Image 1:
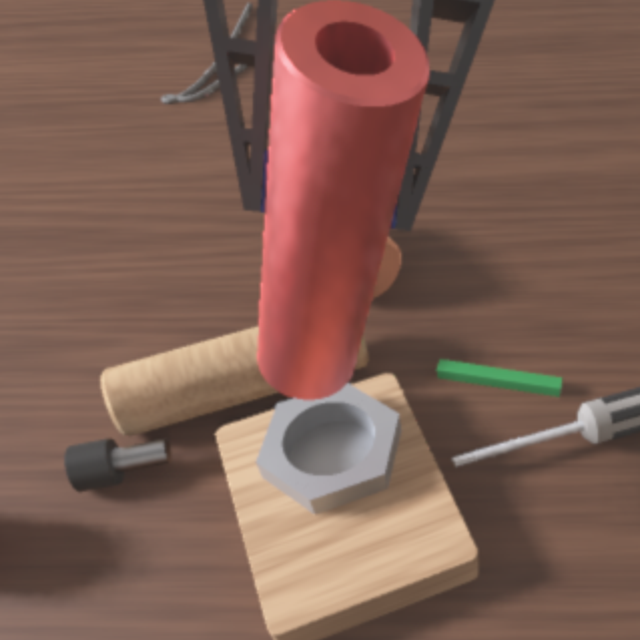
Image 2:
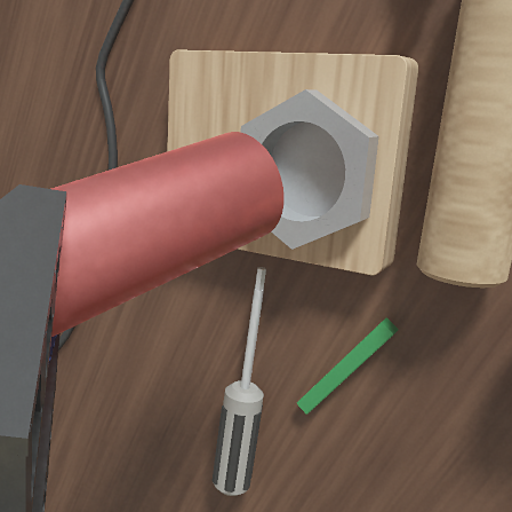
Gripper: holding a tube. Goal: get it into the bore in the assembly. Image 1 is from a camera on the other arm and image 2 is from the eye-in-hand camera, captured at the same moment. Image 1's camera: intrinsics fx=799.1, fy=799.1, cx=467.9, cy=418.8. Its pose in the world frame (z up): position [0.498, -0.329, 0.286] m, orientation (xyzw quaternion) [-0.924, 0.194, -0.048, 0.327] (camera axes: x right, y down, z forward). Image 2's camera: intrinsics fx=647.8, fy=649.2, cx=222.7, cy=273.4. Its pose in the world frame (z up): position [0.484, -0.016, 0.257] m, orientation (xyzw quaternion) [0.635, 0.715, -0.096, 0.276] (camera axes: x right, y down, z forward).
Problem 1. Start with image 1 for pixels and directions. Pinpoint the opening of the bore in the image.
(328, 437)

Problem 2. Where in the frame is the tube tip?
(306, 358)

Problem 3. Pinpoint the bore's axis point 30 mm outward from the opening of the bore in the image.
(315, 390)

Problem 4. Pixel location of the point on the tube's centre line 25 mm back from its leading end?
(312, 318)

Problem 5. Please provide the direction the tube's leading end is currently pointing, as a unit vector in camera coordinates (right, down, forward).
[-0.25, 0.47, 0.84]

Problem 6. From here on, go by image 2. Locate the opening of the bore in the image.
(298, 172)

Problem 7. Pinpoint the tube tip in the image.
(242, 185)

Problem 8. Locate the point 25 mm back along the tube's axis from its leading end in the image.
(185, 208)

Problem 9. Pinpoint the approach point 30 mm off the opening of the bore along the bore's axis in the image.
(262, 179)

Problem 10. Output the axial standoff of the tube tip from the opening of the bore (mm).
46.1

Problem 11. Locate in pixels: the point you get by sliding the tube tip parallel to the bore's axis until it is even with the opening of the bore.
(301, 173)

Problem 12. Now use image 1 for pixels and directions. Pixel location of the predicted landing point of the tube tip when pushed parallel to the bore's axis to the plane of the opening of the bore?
(328, 434)

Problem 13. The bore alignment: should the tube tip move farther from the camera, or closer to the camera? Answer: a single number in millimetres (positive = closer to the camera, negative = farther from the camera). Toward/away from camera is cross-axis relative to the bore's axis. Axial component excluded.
1.5

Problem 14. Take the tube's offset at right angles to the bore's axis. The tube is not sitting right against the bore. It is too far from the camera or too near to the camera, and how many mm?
Too far from the camera, by 1.5 mm.

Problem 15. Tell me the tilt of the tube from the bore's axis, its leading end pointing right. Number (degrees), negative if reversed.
-13

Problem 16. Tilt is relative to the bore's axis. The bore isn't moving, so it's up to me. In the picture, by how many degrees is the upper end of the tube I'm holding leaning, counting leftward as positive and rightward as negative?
-13°

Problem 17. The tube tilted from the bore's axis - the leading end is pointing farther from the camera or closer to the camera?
Farther

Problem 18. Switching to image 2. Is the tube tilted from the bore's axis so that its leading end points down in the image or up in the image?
Up

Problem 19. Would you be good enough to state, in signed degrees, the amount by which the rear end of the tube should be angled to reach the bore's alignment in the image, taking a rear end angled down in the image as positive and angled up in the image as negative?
-7°
